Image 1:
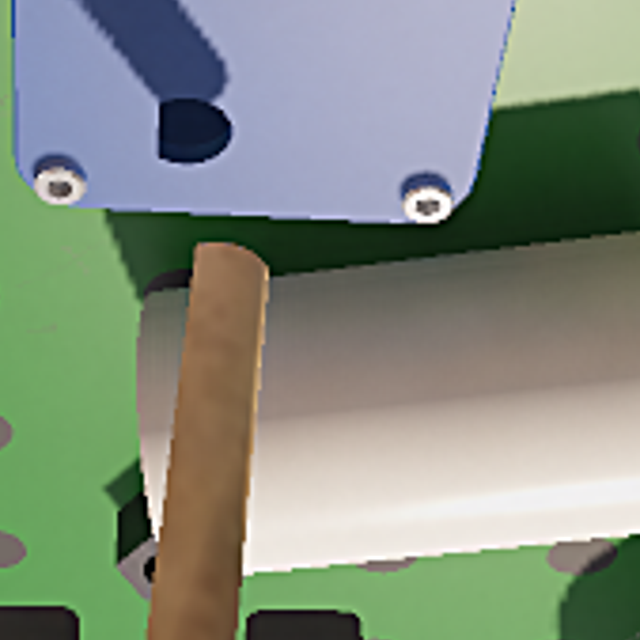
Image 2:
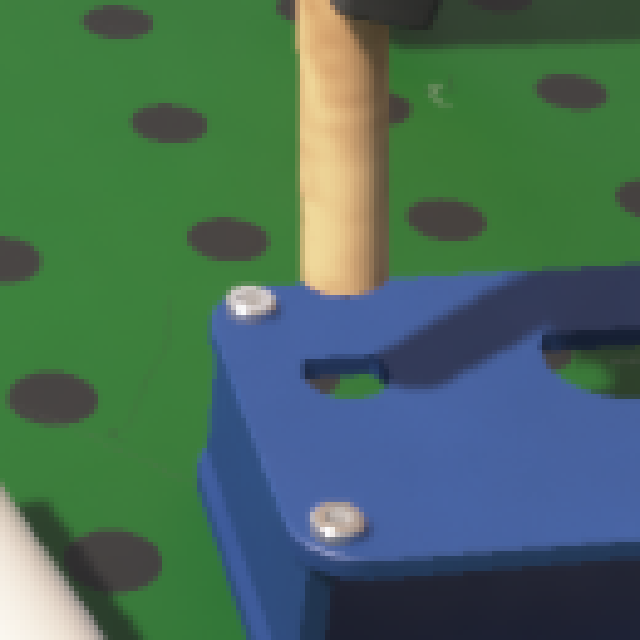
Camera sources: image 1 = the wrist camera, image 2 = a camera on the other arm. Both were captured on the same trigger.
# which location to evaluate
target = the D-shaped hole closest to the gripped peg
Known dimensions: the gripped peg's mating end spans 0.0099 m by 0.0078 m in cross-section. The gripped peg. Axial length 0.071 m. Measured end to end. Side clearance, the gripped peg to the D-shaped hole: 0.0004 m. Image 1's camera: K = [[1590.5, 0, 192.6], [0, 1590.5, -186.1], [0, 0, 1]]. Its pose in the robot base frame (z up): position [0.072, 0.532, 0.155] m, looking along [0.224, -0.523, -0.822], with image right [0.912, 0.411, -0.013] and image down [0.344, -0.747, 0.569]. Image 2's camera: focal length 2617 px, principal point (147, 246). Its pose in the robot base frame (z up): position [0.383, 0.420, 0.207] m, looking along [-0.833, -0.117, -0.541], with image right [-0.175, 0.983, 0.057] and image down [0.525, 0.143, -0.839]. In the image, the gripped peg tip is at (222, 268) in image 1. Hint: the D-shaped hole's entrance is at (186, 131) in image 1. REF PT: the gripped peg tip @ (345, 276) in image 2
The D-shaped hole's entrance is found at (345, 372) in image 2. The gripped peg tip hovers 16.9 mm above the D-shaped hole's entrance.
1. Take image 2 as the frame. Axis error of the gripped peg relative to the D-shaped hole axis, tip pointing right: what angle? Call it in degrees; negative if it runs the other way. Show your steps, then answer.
Tip at (345, 276)
30 mm back along its center line: (343, 37)
If it were straight, that would be at (372, 47)
The difference has a component of 30.1 px left
At about 9.18 px/mm, that's 30.1 / 9.18 = 3.3 mm
Its back end leans asin(3.3 / 30) = 6° that way, so its tip points right
=> 6

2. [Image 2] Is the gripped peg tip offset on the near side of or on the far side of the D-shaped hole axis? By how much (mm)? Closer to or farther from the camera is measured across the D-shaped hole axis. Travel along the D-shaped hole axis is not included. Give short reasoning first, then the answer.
Image 2: tip at (345, 276), D-shaped hole at (345, 372)
Image 1: tip at (222, 268), D-shaped hole at (186, 131)
Let g be the gap along the axis, d the offset away from image 2's camera, and s the offset to the right in image 2
s ≈ -1.3 mm
In image 2 it looks 11.0 mm out along the axis: 0.82 g + 0.57 d = 11.0
In image 1 it looks 4.2 mm across the axis (right is positive): -0.94 d + 0.35 s = 4.2
Solving: g = 16.9 mm, d = -5.0 mm
=> 5.0 mm to the near side

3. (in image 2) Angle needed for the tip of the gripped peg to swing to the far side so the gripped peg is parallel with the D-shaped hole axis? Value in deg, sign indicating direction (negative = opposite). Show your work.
If it were straight, the gripped peg would be seen about 57° from end-on
It's seen about 61° from end-on
Its back end leans 61 - 57 = 4° to the far side, so its tip points to the near side
=> 4
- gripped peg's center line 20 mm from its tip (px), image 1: (202, 443)
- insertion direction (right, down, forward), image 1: [0.01, -0.57, 0.82]
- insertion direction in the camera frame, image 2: [-0.06, 0.84, 0.54]
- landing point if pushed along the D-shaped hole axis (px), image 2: (331, 395)
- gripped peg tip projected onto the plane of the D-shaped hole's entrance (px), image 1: (221, 150)

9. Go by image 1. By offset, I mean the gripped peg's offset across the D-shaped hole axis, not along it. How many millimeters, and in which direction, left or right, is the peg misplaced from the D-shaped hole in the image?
4.1 mm, right

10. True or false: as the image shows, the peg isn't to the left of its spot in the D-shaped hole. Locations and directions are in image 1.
True

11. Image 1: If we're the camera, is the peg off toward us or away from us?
away from us

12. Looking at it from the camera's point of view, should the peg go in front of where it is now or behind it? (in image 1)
front
